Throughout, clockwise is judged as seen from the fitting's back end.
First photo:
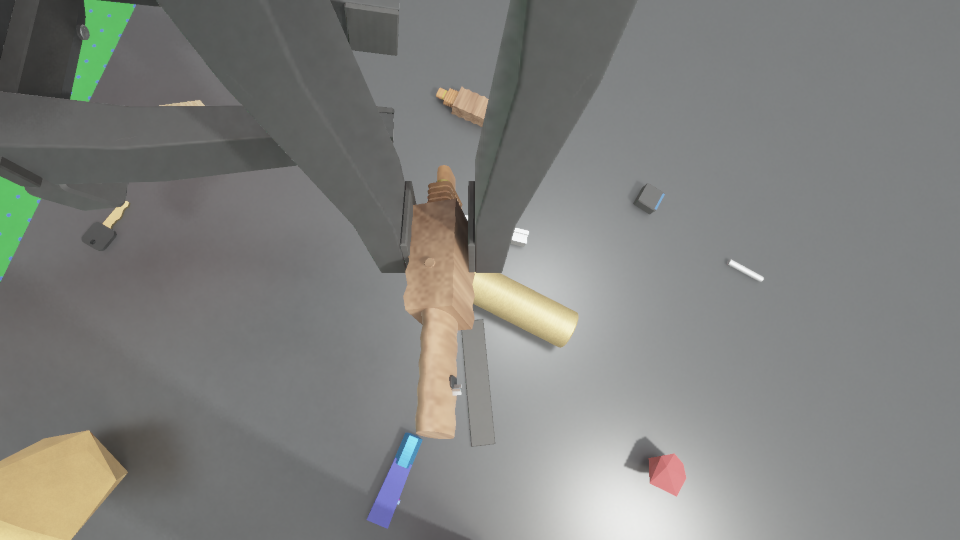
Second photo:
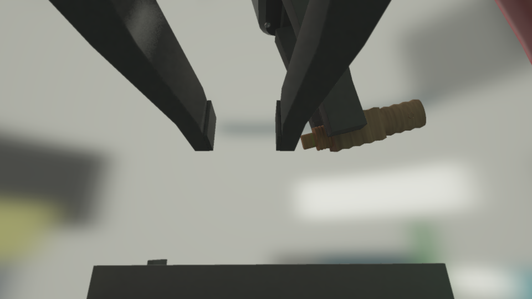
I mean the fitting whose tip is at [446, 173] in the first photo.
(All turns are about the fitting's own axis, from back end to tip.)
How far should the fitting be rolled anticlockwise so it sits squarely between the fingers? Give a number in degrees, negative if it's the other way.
-15
